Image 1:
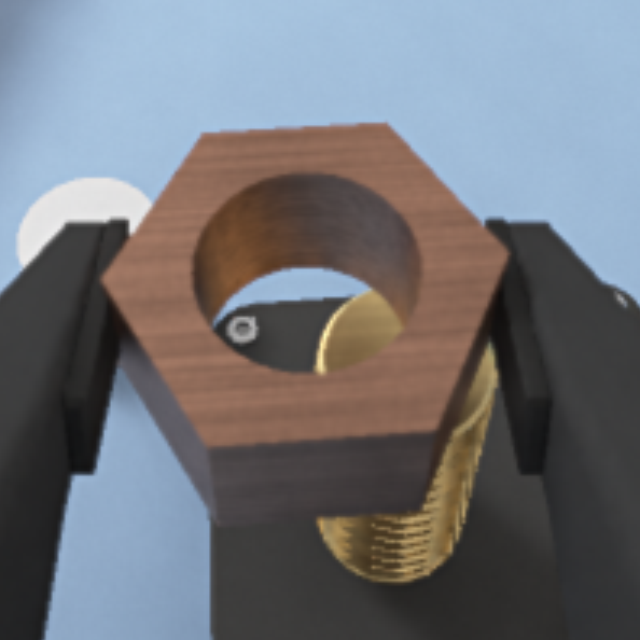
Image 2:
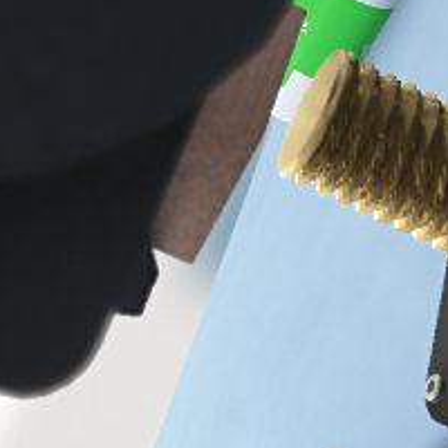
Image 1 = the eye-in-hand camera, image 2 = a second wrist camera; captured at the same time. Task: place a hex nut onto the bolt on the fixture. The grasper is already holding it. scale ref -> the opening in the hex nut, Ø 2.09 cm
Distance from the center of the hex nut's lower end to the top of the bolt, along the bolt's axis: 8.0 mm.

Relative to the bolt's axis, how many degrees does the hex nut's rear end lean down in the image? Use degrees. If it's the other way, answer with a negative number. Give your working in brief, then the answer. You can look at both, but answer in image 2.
Leading end at (239, 138)
10 mm back along its center line: (166, 104)
If it were straight, that would be at (166, 104)
The difference has a component of 0.0 px down in the image
At about 8.09 px/mm, that's 0.0 / 8.09 = 0.0 mm
Its rear end leans asin(0.0 / 10) = 0° that way
Answer: 0
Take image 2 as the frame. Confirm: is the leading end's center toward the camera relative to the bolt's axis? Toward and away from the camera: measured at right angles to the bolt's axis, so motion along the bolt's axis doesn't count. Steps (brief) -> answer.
Image 2: leading end at (239, 138), bolt at (307, 111)
Image 1: leading end at (307, 357), bolt at (406, 359)
Let g be the gap along the axis, d the offset away from image 2's camera, and s the offset downward in image 2
s ≈ 7.0 mm
In image 2 it looks 6.2 mm out along the axis: 0.98 g + 0.18 d - 0.01 s = 6.2
In image 1 it looks -1.4 mm out along the axis: 0.47 g + 0.82 d + 0.33 s = -1.4
Solving: g = 8.1 mm, d = -9.2 mm
Answer: yes
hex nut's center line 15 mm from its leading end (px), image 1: (307, 277)
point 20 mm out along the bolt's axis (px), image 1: (419, 257)
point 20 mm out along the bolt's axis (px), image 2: (175, 48)
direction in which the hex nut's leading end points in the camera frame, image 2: [0.90, 0.41, 0.15]
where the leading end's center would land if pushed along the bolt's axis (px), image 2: (296, 165)
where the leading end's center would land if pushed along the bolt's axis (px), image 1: (307, 394)
